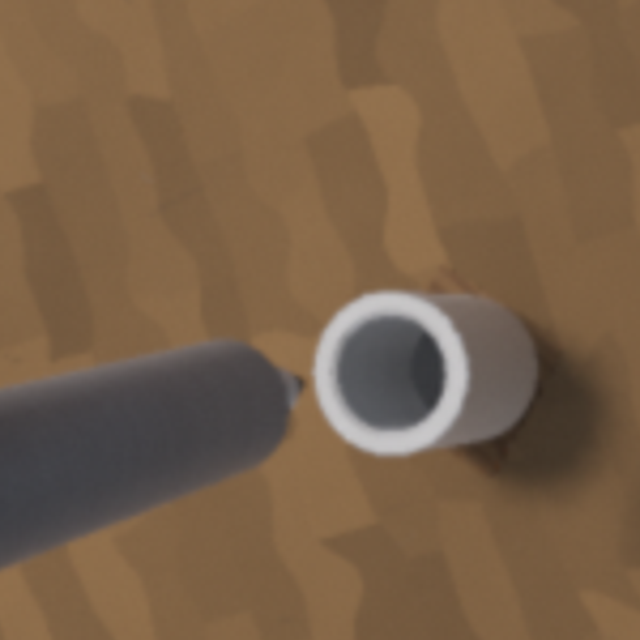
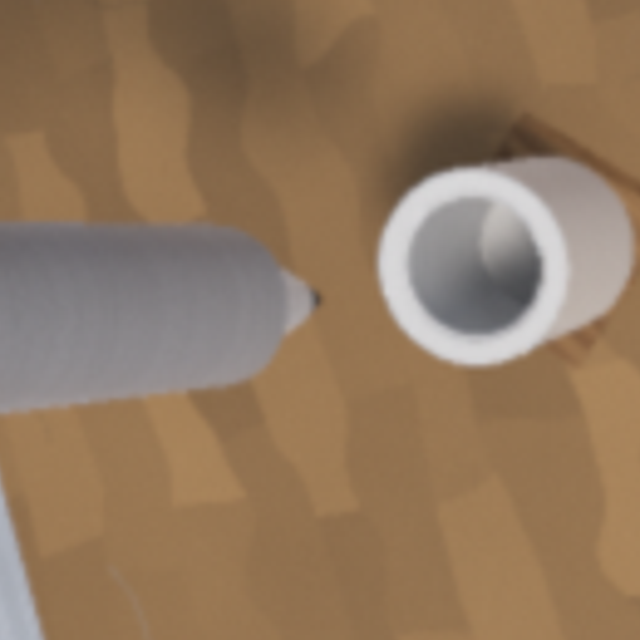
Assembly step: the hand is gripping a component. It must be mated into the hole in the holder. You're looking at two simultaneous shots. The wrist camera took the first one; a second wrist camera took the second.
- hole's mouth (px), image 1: (389, 373)
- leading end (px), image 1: (299, 383)
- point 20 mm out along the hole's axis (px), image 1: (345, 376)
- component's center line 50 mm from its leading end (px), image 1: (155, 428)
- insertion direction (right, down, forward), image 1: [0.40, 0.03, 0.92]
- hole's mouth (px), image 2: (471, 266)
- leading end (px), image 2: (315, 299)
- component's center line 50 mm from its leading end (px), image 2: (120, 310)
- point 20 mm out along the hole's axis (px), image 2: (427, 280)
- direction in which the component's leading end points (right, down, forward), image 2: [0.45, 0.09, 0.89]
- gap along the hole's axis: 49.8 mm
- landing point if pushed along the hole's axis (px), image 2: (438, 264)
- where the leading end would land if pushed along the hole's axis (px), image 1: (416, 374)

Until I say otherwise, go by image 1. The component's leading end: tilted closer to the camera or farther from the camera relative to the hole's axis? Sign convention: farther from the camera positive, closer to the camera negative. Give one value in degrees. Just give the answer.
+2

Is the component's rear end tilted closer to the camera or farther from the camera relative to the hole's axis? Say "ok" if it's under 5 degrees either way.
ok

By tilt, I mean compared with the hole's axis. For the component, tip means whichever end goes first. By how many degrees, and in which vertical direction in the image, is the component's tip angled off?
4° up

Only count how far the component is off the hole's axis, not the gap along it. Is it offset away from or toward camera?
Toward

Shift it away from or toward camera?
Away
